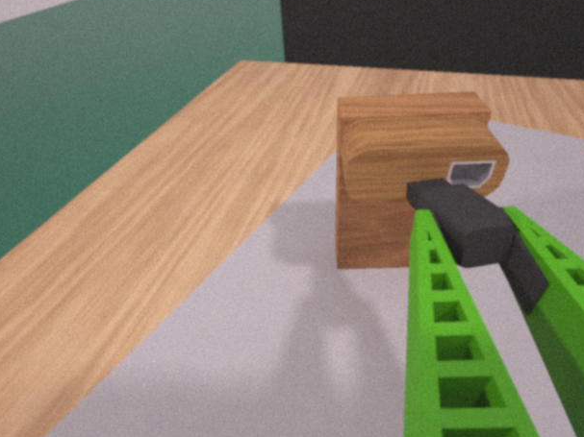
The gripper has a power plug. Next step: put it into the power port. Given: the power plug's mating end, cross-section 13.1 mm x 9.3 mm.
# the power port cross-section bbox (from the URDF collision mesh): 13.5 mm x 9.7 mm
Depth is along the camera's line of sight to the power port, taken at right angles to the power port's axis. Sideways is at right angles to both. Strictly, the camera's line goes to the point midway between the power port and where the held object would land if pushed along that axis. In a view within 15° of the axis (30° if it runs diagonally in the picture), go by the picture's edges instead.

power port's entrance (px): (469, 175)
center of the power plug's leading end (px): (423, 191)
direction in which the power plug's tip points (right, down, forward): [-0.16, -0.45, 0.88]
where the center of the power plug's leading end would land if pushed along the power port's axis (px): (420, 183)
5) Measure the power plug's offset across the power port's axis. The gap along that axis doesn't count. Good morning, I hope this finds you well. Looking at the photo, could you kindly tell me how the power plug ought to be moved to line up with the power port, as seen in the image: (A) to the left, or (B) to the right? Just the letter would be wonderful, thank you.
B
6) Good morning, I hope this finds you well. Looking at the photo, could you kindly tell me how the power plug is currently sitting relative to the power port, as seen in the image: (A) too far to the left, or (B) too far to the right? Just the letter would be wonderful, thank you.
A
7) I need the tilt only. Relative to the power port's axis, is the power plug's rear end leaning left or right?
right
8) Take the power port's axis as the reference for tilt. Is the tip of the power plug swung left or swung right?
It's swung left.
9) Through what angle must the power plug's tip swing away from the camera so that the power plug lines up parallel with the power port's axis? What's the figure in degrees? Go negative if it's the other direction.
-7.3
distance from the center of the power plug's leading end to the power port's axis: 17.3 mm
